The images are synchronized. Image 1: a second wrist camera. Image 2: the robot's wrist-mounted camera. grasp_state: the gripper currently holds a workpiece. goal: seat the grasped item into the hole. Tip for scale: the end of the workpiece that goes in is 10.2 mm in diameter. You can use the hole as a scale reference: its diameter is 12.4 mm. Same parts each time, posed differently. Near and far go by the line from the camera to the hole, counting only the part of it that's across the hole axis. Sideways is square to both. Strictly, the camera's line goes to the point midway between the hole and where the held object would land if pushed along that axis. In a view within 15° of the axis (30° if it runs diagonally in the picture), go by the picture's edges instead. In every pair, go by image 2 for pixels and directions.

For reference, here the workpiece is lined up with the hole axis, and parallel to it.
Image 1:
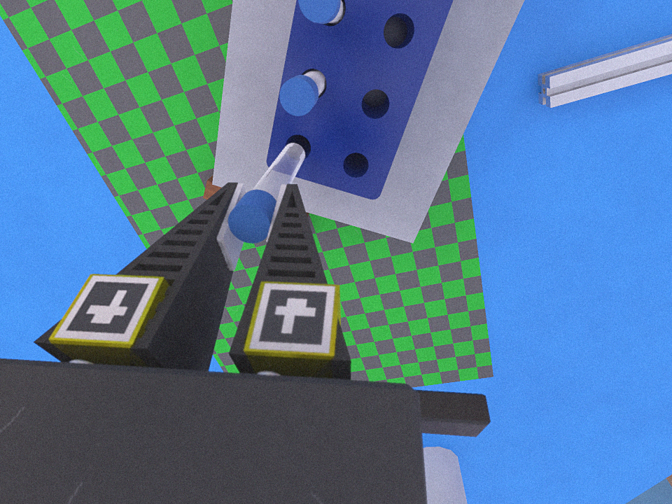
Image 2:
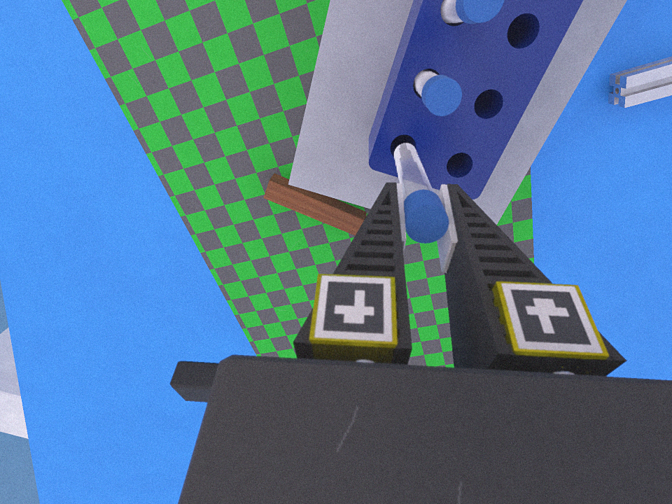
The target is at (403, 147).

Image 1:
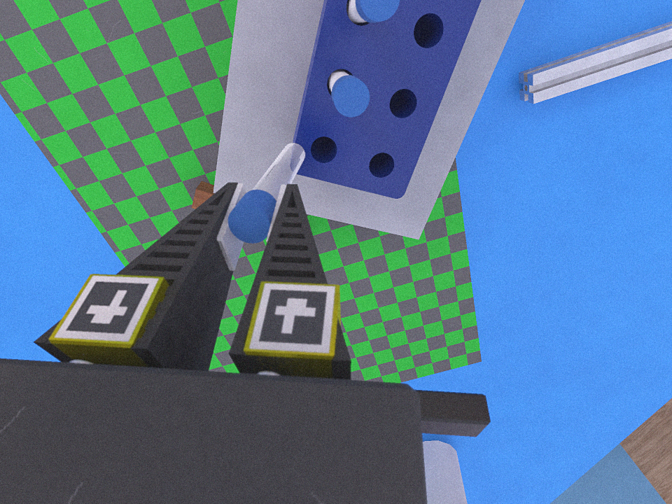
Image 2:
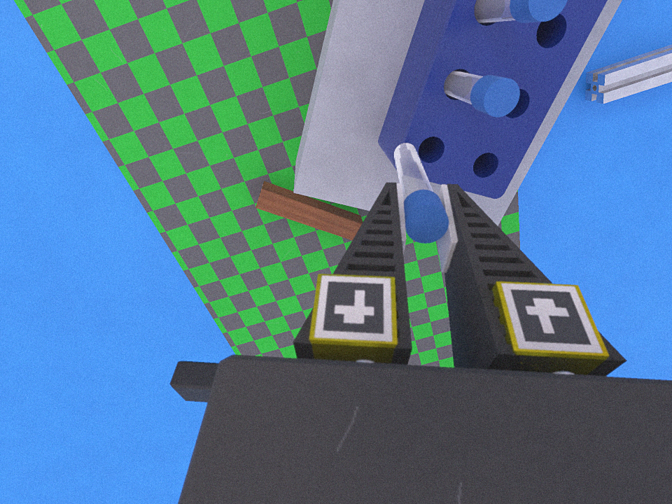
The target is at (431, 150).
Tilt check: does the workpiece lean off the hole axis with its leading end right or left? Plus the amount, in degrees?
right, 9°

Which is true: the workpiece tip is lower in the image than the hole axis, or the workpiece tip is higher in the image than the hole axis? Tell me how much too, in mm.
lower, 0.1 mm

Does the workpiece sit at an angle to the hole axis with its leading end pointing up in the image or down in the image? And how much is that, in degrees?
0°

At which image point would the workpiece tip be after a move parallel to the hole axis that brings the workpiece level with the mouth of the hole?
(402, 150)

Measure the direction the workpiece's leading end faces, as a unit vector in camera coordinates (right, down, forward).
[0.08, -0.51, 0.86]

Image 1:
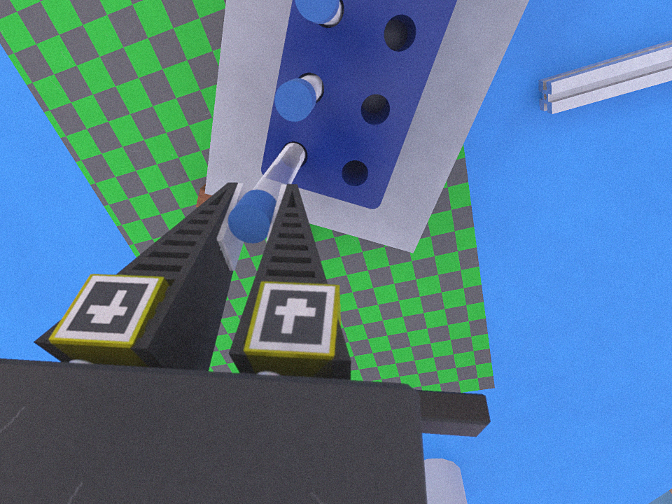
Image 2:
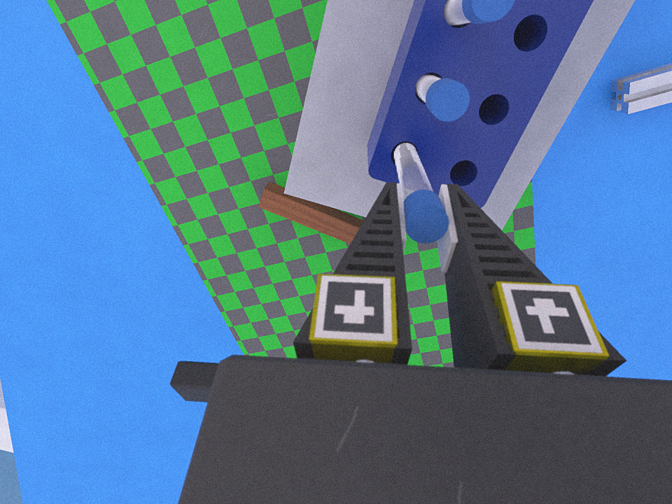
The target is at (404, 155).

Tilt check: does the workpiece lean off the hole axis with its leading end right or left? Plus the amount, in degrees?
right, 1°

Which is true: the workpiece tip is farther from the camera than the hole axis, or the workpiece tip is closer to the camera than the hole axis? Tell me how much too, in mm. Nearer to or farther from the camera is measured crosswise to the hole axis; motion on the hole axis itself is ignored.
closer, 0.7 mm

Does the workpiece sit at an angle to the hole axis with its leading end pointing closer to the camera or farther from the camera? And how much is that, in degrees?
closer, 1°

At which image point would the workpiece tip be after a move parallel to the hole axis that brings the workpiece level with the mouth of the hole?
(404, 153)

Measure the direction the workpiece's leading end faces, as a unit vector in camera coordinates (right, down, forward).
[0.08, -0.51, 0.86]

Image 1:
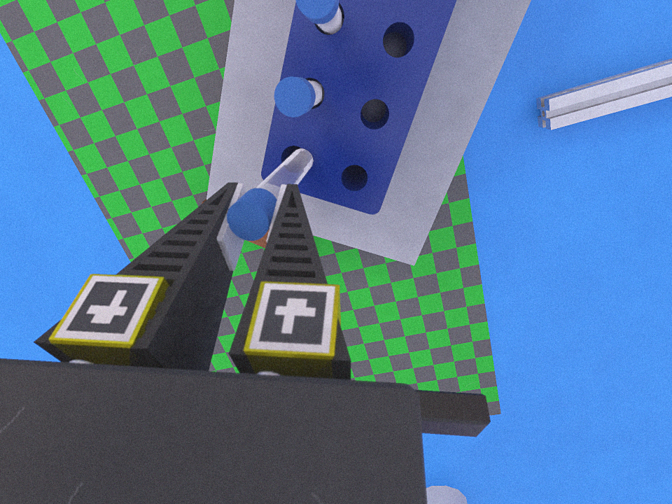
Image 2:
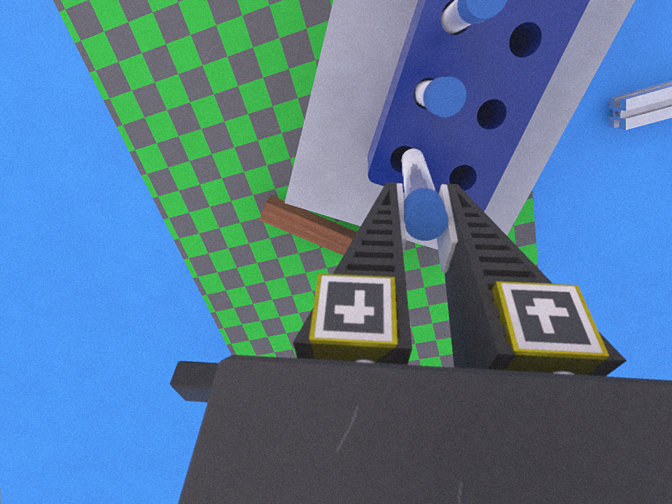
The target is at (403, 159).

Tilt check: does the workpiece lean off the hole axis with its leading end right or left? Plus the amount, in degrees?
right, 3°

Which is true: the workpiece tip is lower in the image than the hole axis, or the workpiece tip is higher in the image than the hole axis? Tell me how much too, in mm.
higher, 0.2 mm

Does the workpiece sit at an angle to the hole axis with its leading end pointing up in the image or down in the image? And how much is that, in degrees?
up, 3°

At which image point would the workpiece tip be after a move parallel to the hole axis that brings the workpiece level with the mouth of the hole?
(412, 159)

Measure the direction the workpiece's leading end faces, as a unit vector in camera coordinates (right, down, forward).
[0.13, -0.46, 0.88]

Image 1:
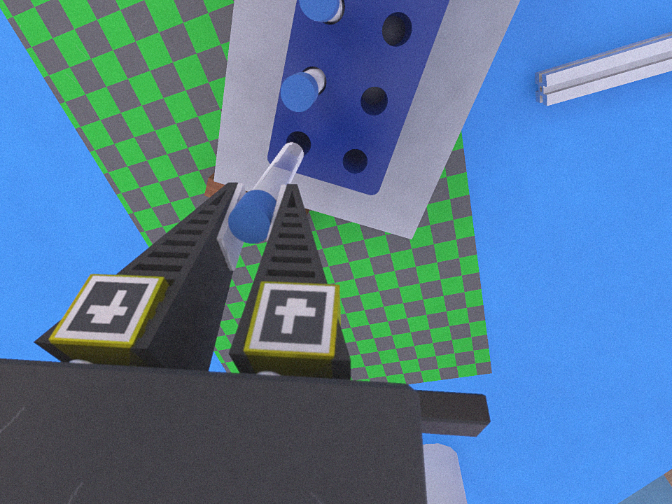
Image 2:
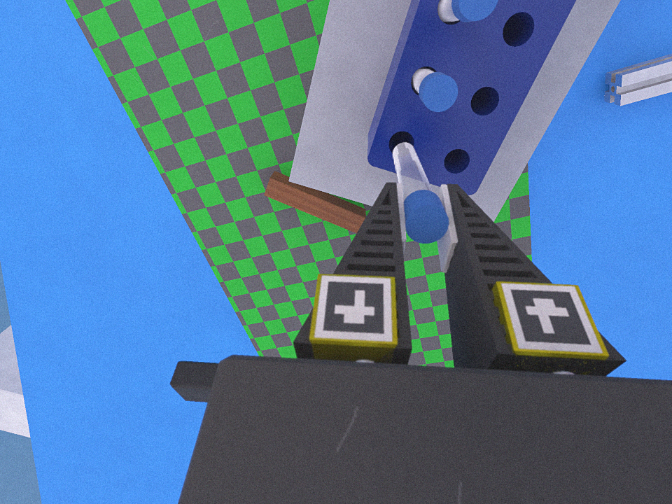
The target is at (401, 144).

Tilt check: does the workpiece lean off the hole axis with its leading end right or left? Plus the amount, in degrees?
left, 1°

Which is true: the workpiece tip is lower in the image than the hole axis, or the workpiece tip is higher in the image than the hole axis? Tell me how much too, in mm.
lower, 0.4 mm

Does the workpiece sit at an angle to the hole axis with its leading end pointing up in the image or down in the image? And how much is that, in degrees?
0°

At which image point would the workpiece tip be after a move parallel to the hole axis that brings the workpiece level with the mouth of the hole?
(401, 144)

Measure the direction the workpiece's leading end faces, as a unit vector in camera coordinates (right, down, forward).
[0.07, -0.51, 0.86]
